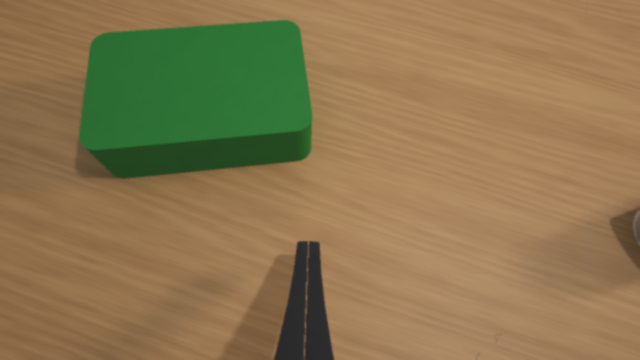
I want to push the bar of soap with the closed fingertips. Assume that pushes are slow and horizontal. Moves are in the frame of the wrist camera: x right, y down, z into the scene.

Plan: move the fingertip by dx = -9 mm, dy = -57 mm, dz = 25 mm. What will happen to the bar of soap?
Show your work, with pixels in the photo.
The push goes from [308, 247] to [287, 95].
In the photo, it goes mostly up.
The center of mass is at [205, 98]. Projected to the push's height, it's at [203, 94].
The push's line passes right of the center of mass.
Pushing up, right of the center of mass, turns it counterclockwise.
Answer: It slides, and turns counterclockwise by about 20° (seen from above).

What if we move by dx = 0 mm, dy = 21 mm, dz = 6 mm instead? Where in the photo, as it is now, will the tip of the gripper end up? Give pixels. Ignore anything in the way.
[308, 303]
